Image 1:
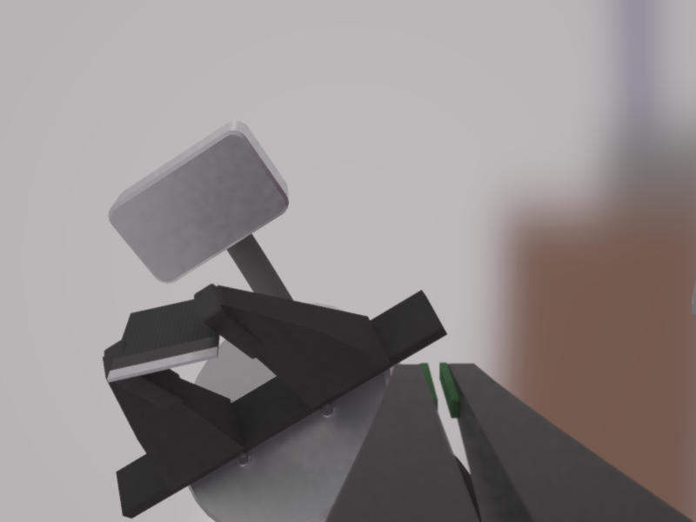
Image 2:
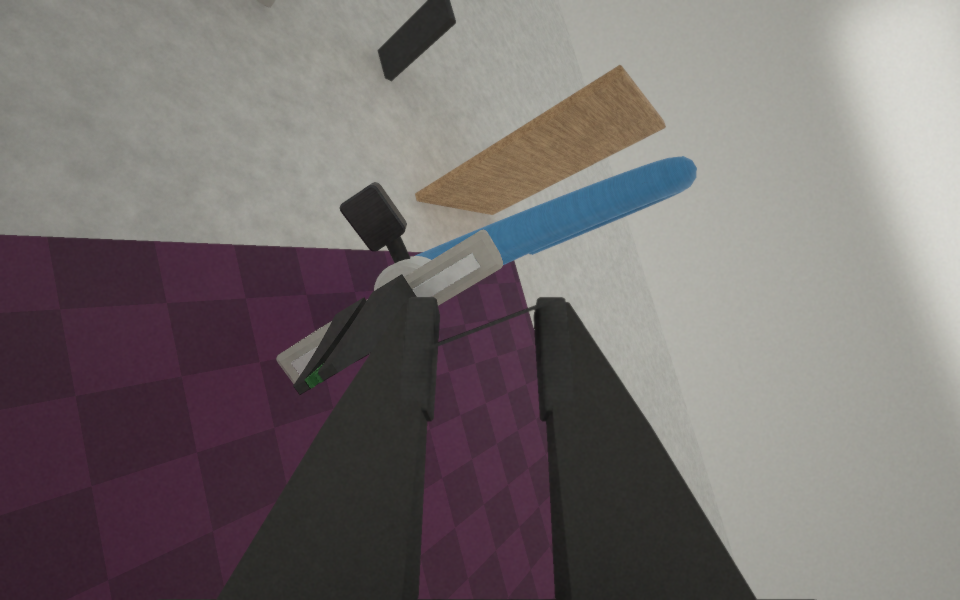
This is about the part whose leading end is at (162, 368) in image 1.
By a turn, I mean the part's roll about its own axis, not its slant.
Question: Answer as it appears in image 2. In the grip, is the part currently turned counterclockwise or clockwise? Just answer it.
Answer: counterclockwise

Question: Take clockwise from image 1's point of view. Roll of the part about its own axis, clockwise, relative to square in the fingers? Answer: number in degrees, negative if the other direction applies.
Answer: +21

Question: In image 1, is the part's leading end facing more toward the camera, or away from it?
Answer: toward

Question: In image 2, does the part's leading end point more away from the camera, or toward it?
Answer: away
